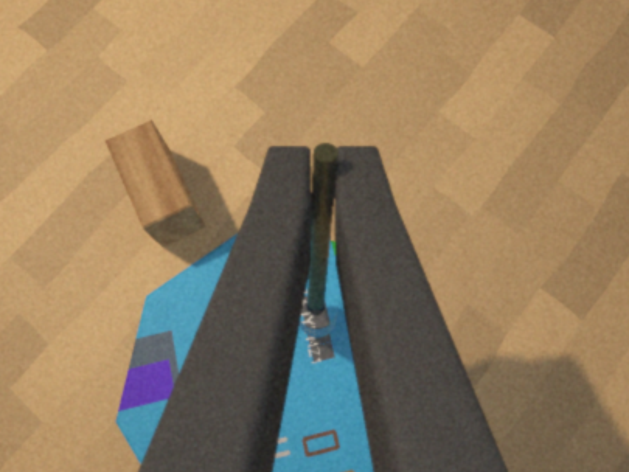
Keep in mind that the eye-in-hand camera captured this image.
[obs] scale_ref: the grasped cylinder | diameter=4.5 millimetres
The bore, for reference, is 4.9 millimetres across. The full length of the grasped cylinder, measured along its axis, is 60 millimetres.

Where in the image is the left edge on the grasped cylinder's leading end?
[307, 301]
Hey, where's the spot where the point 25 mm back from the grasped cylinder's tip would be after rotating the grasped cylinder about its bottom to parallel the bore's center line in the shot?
[314, 284]
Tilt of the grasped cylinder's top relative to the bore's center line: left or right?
Right
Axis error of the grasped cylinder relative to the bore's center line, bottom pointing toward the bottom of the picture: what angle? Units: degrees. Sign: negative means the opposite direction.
17
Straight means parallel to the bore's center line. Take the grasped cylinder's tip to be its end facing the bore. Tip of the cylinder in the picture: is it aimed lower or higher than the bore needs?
lower
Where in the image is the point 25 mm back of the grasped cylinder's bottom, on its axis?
[319, 252]
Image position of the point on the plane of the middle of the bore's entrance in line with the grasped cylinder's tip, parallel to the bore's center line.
[316, 305]
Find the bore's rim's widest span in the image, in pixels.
19
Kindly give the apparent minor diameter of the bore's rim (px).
18
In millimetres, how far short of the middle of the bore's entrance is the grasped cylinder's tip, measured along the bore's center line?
Can't tell exactly from nearly end-on: probably 0 to 10 mm. A side view would help.
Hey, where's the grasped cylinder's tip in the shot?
[316, 301]
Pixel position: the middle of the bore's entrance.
[316, 305]
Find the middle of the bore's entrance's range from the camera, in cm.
17.2 cm
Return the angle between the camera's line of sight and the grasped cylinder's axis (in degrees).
26
